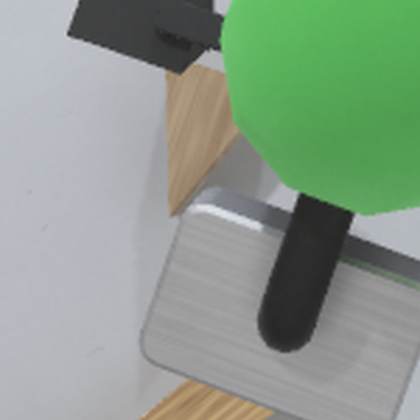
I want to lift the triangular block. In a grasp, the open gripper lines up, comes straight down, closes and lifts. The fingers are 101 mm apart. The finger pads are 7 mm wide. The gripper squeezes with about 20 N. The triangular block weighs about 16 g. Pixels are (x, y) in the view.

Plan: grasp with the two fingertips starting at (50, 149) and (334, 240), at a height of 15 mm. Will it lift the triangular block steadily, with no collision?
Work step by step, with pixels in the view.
Way in: clear.
The fingers overlap it by 14 mm from their tips.
Width at the pads: 8 mm
Once gripped, the pads press on it about 20° from head-on.
Weight: about 16 g
Center of mass: (205, 120), 25 mm horizontally from the middle of where it's gripped
The pads can hold that.
Answer: Yes.
